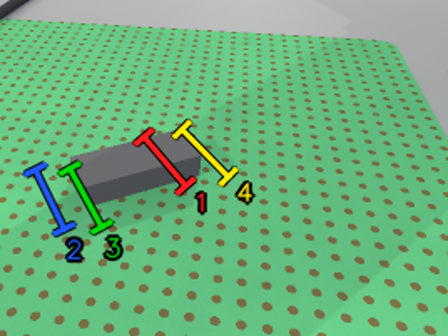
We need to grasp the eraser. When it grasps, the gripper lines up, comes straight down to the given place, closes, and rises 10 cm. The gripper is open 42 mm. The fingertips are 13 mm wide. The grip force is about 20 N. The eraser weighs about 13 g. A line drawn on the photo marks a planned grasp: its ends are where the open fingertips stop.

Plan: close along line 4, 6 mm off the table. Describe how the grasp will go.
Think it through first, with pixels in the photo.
Open fingertips: (181, 129) and (228, 176)
Way in: clear.
The fingers overlap it by 7 mm from their tips.
They meet a corner or a slope.
That's too steep for friction to hold.
Answer: It slips out as the fingers close.
